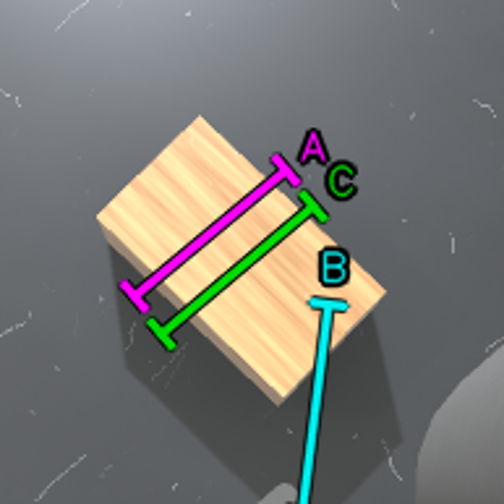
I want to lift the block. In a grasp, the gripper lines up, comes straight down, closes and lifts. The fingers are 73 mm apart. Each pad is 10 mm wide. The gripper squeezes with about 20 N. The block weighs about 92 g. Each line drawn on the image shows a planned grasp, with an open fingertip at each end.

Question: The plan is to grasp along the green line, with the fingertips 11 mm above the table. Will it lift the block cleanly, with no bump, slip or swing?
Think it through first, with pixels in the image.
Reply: Open fingertips: (161, 334) and (313, 206)
Way in: clear.
The fingers overlap it by 23 mm from their tips.
Width at the pads: 51 mm
Once gripped, the pads press on it about 5° from head-on.
Weight: about 92 g
Center of mass: (239, 265), 1 mm horizontally from the middle of where it's gripped
The pads can hold that.
Answer: Yes.
